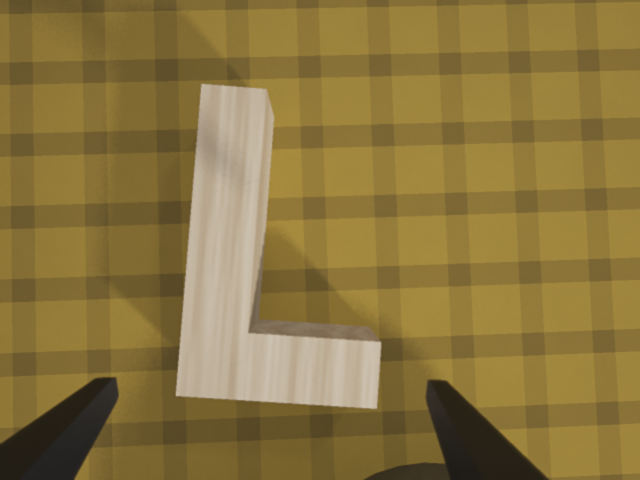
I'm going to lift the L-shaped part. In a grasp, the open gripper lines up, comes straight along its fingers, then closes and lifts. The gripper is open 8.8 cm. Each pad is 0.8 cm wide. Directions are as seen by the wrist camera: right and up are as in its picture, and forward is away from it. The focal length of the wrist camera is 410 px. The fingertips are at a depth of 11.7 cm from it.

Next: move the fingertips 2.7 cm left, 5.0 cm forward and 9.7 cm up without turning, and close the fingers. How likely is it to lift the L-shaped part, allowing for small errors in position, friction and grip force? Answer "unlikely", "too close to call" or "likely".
too close to call

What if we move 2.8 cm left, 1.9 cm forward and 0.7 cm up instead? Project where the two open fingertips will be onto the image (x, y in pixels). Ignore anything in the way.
[62, 343] and [329, 346]

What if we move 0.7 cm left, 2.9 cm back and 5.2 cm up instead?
[15, 188] and [428, 195]

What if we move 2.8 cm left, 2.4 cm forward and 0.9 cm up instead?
[70, 336] and [327, 338]

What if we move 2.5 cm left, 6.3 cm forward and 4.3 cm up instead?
[132, 237] and [333, 240]
